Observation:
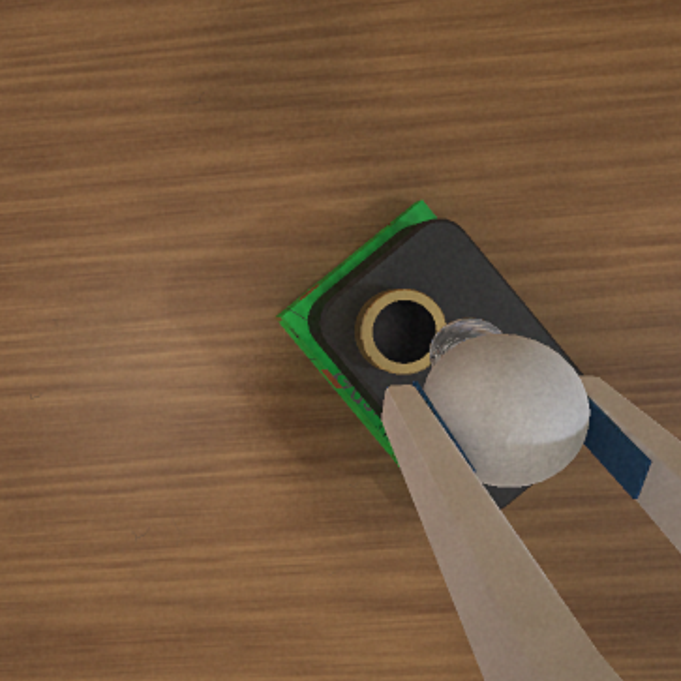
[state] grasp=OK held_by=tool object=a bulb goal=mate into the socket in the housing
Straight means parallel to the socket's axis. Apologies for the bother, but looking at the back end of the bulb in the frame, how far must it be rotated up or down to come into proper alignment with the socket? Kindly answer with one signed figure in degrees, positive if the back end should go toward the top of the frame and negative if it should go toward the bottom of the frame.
+15°

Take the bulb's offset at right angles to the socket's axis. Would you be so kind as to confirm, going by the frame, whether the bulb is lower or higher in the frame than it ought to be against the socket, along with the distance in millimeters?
Lower, 3.0 mm

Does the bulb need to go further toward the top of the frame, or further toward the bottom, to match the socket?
Further toward the top

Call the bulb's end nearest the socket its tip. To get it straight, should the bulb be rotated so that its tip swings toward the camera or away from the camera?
Toward the camera
